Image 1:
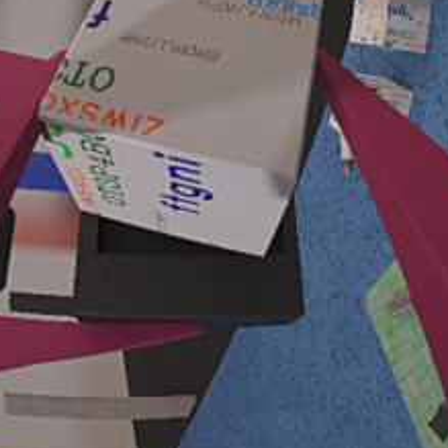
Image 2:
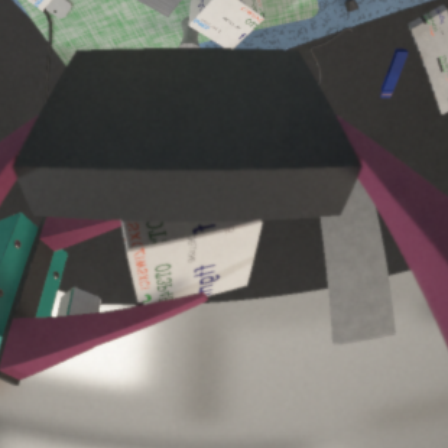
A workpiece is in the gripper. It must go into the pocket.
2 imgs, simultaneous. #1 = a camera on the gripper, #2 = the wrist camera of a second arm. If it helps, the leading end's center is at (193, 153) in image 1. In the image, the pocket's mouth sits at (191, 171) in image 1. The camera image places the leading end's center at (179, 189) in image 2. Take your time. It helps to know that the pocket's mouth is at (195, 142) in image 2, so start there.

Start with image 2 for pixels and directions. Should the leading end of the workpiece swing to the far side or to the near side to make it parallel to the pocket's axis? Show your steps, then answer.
Leading end at (179, 189)
30 mm back along its center line: (180, 237)
If it were straight, that would be at (180, 235)
The difference has a component of 3.0 px to the near side
At about 1.87 px/mm, that's 3.0 / 1.87 = 1.6 mm
Its tail end leans asin(1.6 / 30) = 3° that way, so its leading end points to the far side
Answer: near side
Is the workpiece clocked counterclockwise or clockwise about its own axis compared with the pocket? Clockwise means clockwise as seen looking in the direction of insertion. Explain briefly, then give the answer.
Across its leading end, its midline runs from (119, 199) to (236, 177)
Matched to the pocket, that would run from (119, 188) to (240, 188)
So it's rolled about 15° clockwise
Answer: clockwise
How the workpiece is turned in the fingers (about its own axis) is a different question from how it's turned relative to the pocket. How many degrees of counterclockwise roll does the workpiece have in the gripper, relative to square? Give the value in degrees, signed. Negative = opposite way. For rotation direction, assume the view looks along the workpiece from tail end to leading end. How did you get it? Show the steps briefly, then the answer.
Across its leading end, its midline runs from (119, 199) to (236, 177)
Square in the fingers, that would run from (119, 188) to (240, 188)
So it's rolled about 15° clockwise
Answer: -15
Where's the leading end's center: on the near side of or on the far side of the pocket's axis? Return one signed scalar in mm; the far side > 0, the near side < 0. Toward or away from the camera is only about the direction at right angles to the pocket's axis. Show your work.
Image 2: leading end at (179, 189), pocket at (195, 142)
Image 1: leading end at (193, 153), pocket at (191, 171)
Let g be the gap along the axis, d the offset away from image 2's camera, and s the offset to the right in image 2
s ≈ -5.6 mm
In image 2 it looks 17.5 mm out along the axis: 0.76 g - 0.64 d - 0.02 s = 17.5
In image 1 it looks 0.1 mm across the axis (right is positive): 0.99 d - 0.11 s = 0.1
Solving: g = 22.4 mm, d = -0.5 mm
Answer: -0.5
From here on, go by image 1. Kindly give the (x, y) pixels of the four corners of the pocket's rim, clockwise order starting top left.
(110, 96), (270, 99), (286, 254), (96, 253)
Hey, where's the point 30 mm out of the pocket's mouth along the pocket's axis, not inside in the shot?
(197, 121)
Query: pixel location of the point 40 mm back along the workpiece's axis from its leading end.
(194, 60)
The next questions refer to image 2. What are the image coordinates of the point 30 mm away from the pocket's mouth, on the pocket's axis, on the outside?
(193, 201)
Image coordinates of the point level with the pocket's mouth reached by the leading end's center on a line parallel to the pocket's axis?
(178, 143)
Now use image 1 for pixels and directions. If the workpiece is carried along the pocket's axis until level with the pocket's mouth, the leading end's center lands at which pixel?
(189, 187)
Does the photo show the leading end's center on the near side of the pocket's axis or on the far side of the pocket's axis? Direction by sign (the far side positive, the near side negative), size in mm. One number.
-5.6
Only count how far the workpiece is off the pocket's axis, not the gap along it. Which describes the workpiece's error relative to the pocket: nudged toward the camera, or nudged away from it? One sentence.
It's nudged toward the camera.
